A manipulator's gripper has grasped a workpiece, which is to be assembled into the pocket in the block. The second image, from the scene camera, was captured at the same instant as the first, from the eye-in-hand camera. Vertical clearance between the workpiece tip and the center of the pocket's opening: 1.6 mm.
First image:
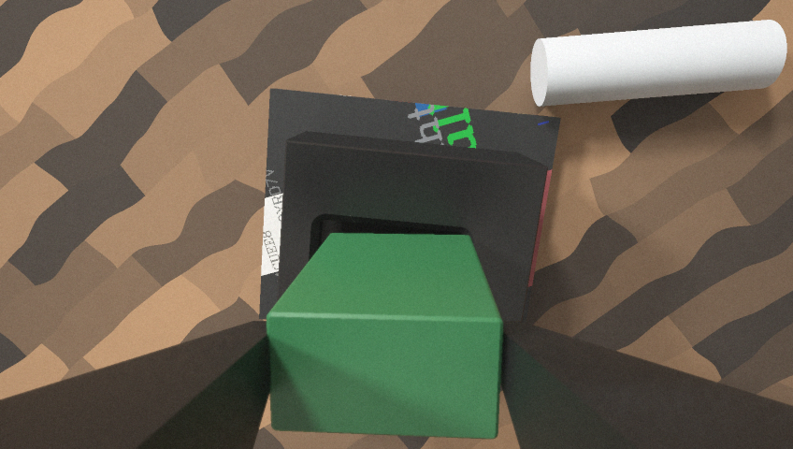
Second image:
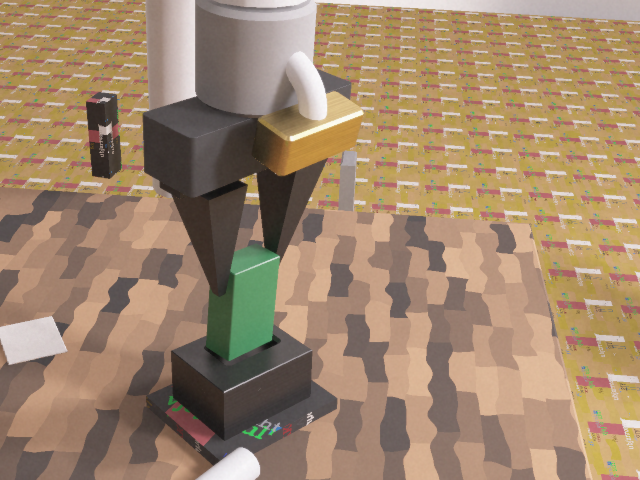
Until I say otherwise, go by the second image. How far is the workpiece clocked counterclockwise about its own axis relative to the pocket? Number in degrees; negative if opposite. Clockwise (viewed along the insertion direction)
+6
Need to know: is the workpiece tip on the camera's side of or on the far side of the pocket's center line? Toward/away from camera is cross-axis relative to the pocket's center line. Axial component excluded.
Camera's side
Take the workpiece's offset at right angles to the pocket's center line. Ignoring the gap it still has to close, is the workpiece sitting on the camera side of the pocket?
Yes
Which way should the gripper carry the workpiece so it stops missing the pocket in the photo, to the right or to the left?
It should carry it to the right.
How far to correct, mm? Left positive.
-2.2 mm
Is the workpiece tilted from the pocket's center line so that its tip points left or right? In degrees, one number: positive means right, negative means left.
-4
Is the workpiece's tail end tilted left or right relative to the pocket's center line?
Right
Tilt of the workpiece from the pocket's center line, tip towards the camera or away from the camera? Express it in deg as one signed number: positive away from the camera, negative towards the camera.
-1
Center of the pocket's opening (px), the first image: (388, 268)
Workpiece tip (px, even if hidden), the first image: (399, 271)
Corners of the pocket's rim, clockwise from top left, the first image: (319, 220), (466, 235), (455, 315), (313, 301)
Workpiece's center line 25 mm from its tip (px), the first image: (394, 304)
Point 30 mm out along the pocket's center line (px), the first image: (388, 312)
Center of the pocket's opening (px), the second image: (242, 344)
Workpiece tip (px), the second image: (239, 343)
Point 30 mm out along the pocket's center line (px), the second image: (242, 302)
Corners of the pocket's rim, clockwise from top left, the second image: (206, 347), (256, 325), (279, 341), (228, 364)
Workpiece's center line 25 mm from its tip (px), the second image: (241, 308)
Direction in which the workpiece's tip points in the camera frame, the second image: [-0.11, 0.88, 0.46]
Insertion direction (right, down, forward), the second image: [-0.04, 0.87, 0.49]
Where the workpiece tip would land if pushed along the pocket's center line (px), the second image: (239, 345)
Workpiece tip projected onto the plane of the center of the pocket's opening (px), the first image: (399, 269)
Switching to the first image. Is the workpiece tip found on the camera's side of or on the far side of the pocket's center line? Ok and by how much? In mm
0.4 mm to the far side
